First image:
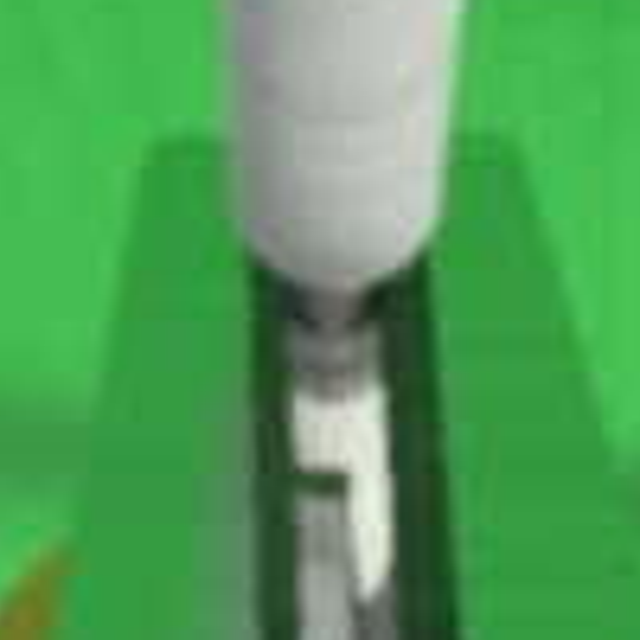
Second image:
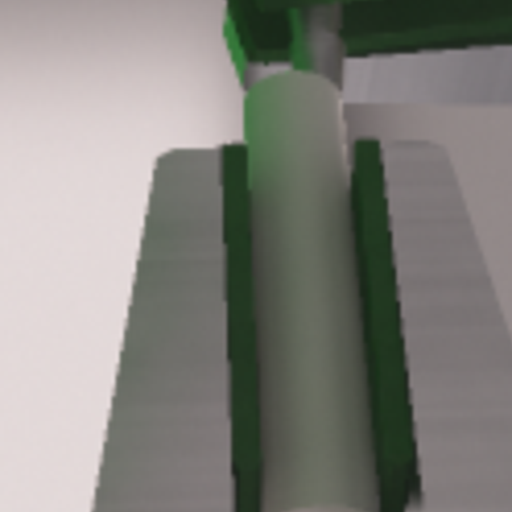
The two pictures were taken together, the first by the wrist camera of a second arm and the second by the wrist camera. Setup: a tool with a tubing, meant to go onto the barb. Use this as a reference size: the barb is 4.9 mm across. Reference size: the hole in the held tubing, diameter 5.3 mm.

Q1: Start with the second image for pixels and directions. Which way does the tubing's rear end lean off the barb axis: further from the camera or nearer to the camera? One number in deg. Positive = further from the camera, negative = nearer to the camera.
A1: 0.0
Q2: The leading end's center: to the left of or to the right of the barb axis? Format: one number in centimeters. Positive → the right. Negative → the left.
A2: -0.24
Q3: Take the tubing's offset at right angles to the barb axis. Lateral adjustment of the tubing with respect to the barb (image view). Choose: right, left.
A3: Right
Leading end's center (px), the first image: (331,333)
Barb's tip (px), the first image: (329,371)
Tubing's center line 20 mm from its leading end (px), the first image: (327,457)
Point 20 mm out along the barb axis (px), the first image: (325,493)
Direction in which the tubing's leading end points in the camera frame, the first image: [-0.04, -0.42, -0.90]
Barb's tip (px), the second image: (320,96)
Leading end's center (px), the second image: (292,101)
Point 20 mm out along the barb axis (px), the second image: (337,296)
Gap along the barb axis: 0.04 cm
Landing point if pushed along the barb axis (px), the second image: (291,97)
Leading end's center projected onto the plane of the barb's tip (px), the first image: (331,330)
